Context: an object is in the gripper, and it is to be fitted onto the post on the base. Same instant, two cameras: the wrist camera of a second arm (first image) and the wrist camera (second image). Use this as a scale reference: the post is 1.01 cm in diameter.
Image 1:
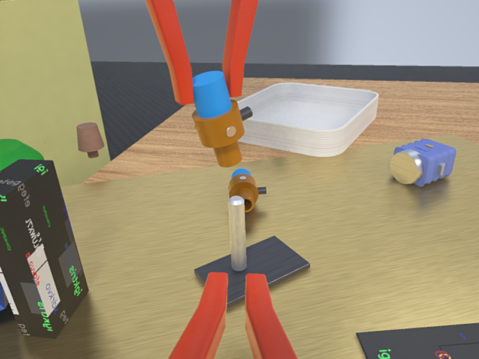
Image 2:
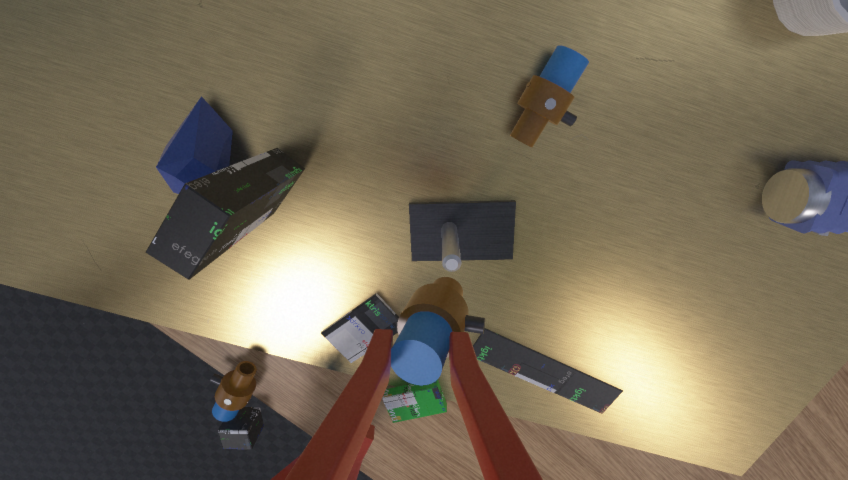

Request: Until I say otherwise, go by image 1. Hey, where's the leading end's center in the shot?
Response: (230, 160)
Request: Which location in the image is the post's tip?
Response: (235, 198)
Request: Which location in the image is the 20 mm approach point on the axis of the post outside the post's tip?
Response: (234, 169)
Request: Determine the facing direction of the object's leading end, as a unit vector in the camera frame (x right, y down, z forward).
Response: [0.24, 0.80, 0.55]
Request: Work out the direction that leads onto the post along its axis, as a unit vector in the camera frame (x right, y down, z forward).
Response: [0.04, 0.89, 0.45]
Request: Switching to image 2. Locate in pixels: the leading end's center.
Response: (447, 290)
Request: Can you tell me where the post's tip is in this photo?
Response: (451, 264)
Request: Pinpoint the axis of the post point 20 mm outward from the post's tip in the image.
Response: (453, 283)
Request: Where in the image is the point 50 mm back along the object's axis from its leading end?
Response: (415, 361)
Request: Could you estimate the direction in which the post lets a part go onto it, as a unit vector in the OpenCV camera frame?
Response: [0.04, -0.38, 0.93]
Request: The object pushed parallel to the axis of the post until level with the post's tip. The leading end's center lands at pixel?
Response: (446, 265)
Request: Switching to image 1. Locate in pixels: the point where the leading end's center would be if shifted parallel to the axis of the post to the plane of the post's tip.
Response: (232, 200)
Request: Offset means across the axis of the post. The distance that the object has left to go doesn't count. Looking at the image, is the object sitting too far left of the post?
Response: Yes
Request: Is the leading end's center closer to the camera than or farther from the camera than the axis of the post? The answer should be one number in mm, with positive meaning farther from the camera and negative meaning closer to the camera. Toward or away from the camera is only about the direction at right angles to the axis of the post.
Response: -1.9
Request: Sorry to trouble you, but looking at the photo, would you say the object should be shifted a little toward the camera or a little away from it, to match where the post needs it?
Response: away
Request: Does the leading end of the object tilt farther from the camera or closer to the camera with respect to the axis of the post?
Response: Farther
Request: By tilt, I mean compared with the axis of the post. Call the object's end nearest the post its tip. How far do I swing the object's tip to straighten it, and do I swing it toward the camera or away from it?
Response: 6.9°, toward the camera
